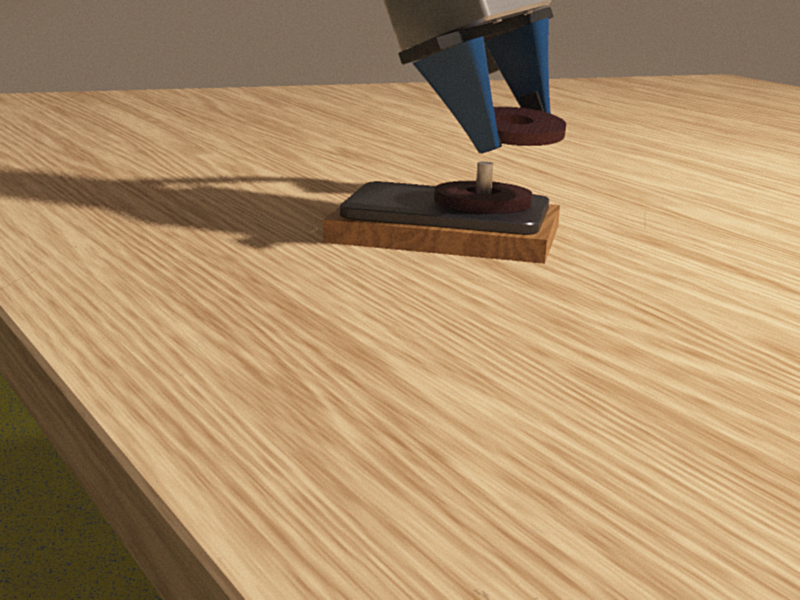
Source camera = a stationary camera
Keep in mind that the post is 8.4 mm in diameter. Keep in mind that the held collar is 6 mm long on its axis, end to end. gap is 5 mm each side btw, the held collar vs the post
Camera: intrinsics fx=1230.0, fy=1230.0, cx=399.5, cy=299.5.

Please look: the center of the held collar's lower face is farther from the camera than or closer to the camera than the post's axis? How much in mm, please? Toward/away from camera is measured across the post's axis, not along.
Can't tell exactly from this view: somewhere between 13.0 mm closer and 0.0 mm. I'd look again from closer, or from another side.
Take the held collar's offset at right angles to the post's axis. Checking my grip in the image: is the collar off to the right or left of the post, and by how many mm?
Right, 13.6 mm
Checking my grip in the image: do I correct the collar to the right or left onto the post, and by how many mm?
Left, 13.6 mm
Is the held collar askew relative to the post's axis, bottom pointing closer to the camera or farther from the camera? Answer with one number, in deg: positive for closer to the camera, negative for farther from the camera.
-6
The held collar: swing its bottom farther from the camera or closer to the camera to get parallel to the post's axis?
Closer
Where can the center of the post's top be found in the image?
[485, 162]
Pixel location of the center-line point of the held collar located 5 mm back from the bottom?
[515, 122]
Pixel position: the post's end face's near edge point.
[485, 164]
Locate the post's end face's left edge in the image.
[477, 162]
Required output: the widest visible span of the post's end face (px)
16 px
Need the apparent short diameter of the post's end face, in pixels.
3 px
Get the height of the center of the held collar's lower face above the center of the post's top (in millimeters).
18.5 mm
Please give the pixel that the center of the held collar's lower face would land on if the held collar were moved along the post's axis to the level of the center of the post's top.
[511, 168]
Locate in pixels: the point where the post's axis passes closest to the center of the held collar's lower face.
[487, 127]
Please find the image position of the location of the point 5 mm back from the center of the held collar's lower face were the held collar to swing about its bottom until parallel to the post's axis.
[514, 121]
